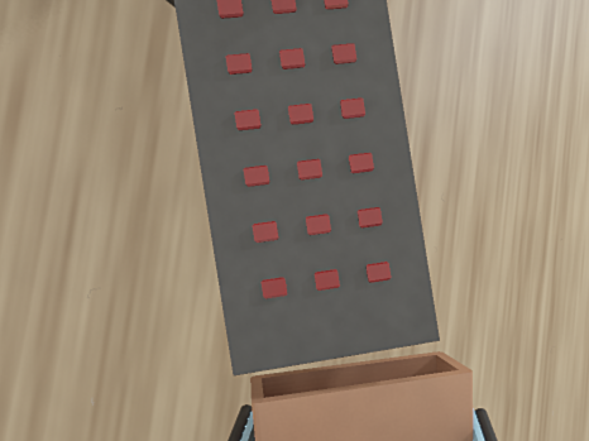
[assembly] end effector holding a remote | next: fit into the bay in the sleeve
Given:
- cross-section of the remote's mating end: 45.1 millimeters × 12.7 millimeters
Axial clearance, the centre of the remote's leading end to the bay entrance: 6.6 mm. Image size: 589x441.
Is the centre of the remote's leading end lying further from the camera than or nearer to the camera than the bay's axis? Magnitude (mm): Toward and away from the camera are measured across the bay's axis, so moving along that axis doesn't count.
nearer, 5 mm
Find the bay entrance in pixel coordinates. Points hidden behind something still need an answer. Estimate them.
[359, 374]
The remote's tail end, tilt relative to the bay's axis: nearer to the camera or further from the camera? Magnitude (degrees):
further, 9.8 degrees
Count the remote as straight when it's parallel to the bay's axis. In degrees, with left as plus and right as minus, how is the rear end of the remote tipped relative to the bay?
+5.2°
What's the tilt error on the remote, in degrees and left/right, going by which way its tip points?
5.2° right
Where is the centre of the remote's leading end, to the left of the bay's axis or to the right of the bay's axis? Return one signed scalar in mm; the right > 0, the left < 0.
-5
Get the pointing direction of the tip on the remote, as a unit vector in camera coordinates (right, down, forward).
[0.16, 0.99, 0.00]
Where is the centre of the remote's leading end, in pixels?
[337, 355]
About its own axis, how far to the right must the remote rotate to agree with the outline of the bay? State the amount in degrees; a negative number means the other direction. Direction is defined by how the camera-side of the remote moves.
6.4
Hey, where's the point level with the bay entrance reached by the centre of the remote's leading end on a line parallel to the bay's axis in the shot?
[339, 382]
